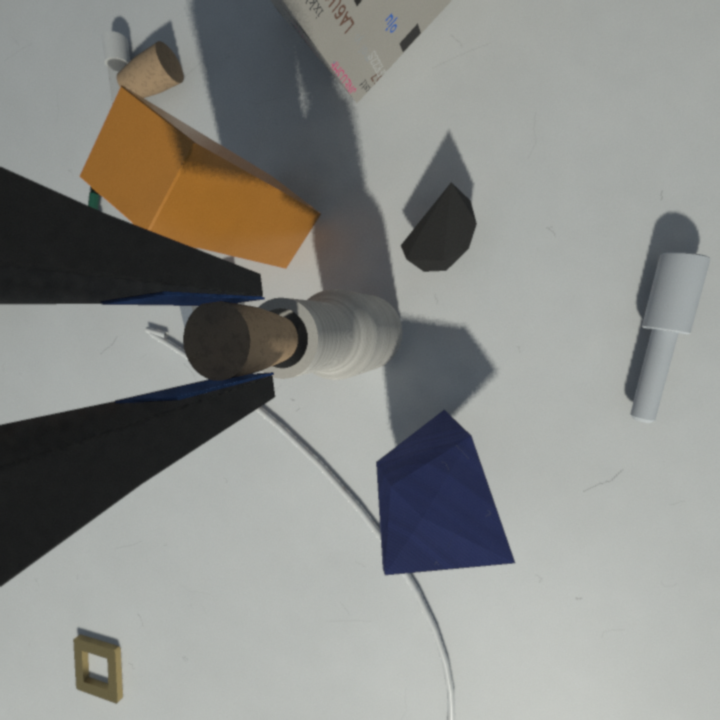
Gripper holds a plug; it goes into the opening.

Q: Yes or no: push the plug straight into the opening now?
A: Yes. It's lined up and straight, so guide it straight in.
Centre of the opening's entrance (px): (280, 338)
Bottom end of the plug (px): (277, 338)
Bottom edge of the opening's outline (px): (283, 368)
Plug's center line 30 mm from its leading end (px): (219, 340)
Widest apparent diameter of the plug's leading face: 46 px
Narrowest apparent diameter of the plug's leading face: 40 px
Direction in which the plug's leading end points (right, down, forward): [0.33, -0.06, 0.94]
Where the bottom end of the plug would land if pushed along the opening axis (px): (280, 338)
